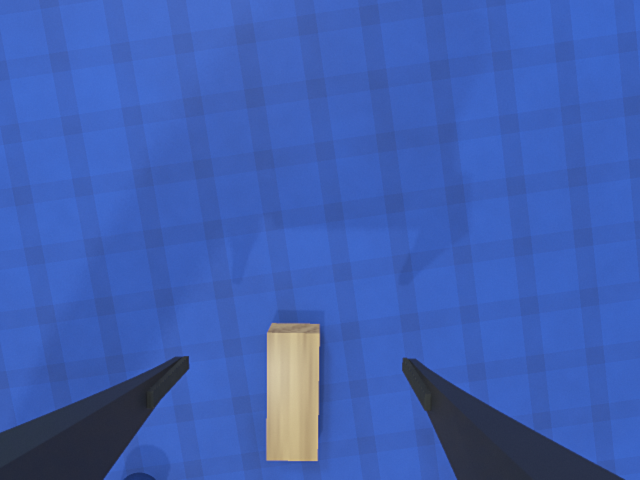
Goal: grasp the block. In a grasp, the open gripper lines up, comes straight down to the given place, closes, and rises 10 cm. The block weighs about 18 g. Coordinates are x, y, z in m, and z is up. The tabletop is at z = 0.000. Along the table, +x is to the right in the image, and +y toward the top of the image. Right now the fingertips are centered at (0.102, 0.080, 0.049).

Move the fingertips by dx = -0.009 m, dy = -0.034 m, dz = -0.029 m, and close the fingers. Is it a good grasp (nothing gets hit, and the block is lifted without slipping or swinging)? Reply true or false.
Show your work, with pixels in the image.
Open fingertips: (199, 399) and (369, 401)
Their height above the table: 0.019 m
Way in: clear.
Between the pads: nothing. They close 0.004 m short of it.
Answer: false
